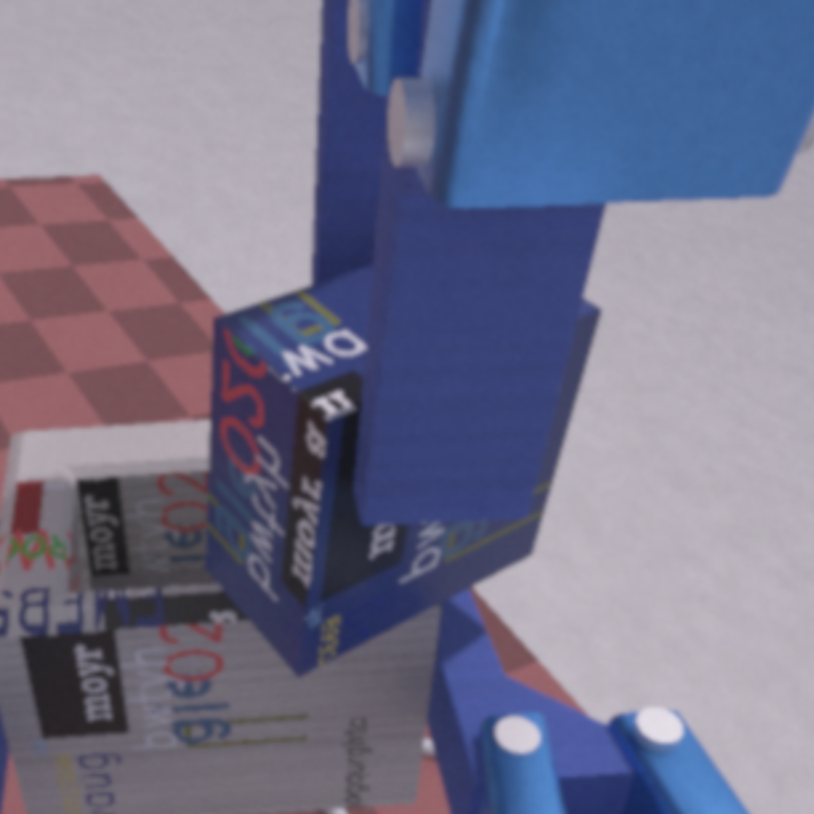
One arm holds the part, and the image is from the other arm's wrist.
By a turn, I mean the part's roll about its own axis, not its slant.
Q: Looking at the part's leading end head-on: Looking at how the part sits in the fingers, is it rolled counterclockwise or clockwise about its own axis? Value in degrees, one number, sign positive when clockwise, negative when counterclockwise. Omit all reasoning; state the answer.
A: 30
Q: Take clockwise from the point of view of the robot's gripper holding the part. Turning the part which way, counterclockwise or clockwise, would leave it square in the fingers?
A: clockwise
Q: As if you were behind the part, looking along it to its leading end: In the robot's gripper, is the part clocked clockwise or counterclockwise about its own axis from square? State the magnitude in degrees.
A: 30° counterclockwise
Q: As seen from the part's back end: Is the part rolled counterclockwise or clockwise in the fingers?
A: counterclockwise
